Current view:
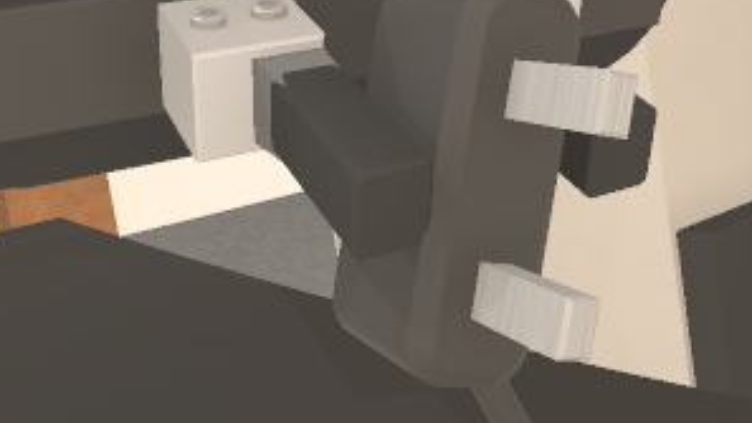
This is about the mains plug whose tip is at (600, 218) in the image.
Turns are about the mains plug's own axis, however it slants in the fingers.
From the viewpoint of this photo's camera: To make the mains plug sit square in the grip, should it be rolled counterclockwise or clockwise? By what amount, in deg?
18.8° counterclockwise
